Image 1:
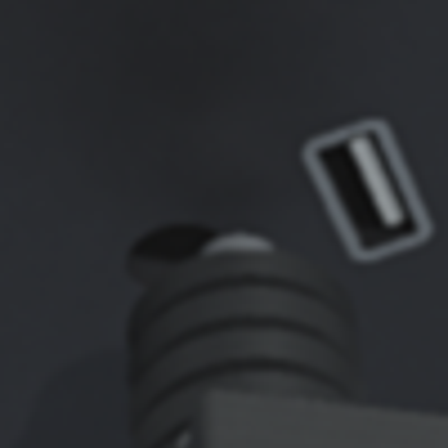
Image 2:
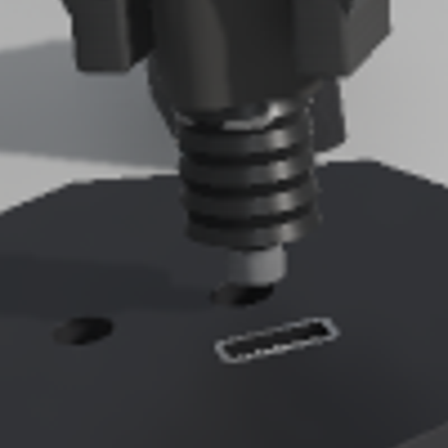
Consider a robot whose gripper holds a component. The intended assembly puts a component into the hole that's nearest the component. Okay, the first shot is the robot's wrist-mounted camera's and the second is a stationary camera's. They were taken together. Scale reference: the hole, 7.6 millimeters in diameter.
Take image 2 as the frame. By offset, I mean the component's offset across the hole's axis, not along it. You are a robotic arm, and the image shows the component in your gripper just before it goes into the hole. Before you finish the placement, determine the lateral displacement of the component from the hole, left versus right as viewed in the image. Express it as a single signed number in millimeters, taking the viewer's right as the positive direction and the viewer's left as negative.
+2.0 mm
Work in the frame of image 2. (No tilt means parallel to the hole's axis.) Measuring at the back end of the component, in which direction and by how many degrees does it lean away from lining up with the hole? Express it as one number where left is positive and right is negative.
-3°
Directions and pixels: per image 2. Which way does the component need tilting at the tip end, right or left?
Right
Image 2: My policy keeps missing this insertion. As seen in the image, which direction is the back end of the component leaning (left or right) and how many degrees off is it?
Right, 3 degrees
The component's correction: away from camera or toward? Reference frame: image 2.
Away from the camera.
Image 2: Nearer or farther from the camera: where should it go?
farther
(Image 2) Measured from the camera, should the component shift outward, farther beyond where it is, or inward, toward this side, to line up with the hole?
Outward
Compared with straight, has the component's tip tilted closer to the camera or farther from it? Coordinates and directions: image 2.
Closer to the camera.
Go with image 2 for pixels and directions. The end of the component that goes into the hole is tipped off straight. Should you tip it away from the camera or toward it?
away
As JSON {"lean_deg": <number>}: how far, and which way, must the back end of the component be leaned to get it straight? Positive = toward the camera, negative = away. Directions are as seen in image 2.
{"lean_deg": 4}
